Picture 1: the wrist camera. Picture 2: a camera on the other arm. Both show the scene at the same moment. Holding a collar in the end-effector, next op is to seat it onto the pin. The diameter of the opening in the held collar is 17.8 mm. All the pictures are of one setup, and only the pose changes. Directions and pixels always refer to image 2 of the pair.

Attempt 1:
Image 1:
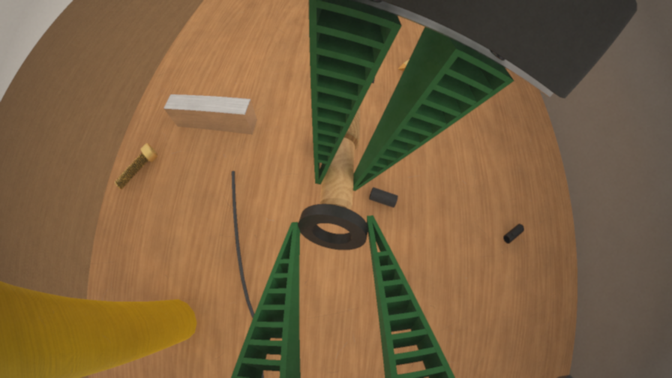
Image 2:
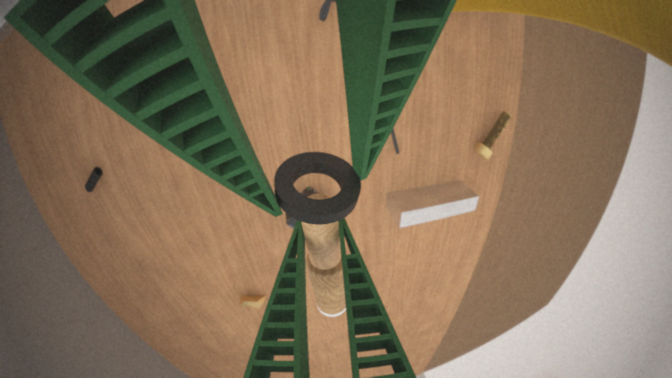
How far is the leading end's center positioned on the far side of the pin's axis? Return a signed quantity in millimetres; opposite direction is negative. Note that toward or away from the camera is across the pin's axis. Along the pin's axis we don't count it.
-2
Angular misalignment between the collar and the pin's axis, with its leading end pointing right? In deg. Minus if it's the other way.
-9
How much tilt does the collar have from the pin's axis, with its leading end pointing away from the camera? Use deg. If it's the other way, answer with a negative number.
+8
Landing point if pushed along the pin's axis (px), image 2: (318, 205)

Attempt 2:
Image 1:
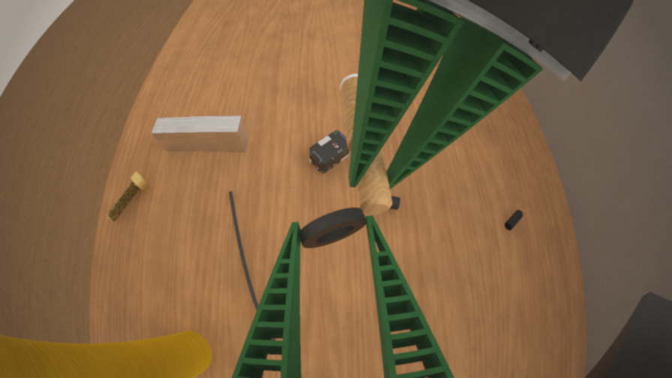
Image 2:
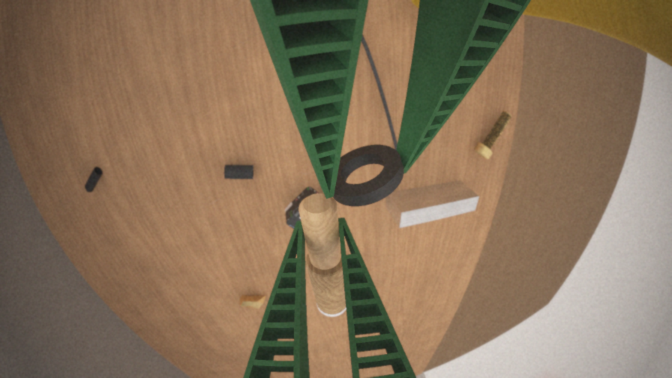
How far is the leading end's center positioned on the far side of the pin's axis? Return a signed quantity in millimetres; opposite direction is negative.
+8
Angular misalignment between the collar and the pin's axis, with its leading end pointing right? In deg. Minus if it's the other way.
+19
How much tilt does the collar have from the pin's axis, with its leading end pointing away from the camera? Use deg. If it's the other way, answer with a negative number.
-1
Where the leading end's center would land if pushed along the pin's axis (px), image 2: (366, 187)
